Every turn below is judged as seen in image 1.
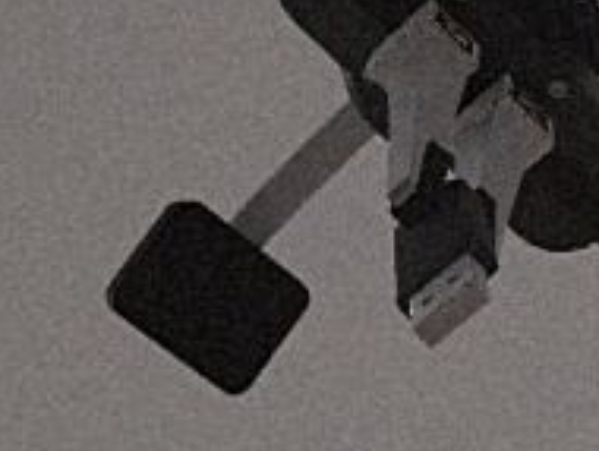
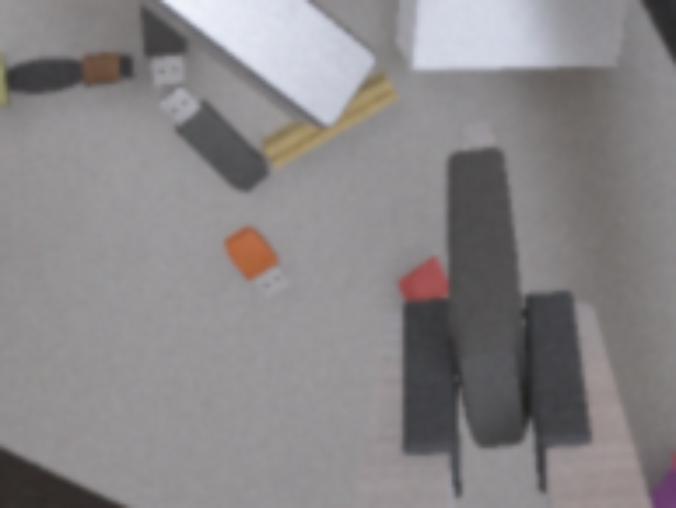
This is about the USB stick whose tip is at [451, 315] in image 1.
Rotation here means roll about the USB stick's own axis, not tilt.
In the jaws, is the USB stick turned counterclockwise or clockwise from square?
Clockwise
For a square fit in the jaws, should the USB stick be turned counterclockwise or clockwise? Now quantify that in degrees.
Counterclockwise, 4°
